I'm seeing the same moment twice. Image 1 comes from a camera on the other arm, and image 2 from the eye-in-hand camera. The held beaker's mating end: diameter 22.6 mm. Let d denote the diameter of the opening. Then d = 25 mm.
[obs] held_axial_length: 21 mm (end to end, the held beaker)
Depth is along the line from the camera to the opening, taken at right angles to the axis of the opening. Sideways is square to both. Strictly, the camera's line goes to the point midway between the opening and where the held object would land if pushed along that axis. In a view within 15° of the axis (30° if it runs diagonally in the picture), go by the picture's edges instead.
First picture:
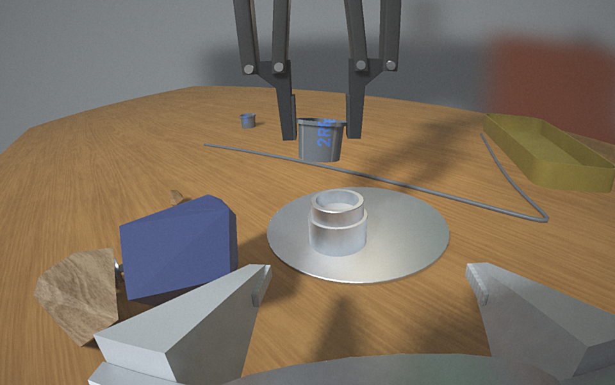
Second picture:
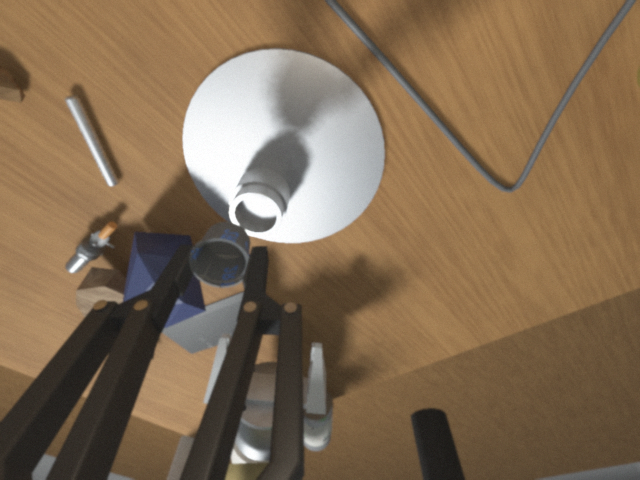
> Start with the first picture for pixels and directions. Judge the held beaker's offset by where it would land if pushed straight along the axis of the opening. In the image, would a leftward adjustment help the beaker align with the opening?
No
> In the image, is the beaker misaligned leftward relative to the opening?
Yes
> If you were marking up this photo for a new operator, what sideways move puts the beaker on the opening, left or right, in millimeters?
Right, 9.4 mm
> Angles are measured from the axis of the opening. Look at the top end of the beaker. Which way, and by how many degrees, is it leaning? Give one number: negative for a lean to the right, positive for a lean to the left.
-6°
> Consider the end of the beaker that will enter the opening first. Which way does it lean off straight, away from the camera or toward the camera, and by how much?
Toward the camera, 8°
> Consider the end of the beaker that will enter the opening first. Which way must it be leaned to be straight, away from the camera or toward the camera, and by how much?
Away from the camera, 8°
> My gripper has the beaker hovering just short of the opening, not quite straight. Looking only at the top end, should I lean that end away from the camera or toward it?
Toward the camera.
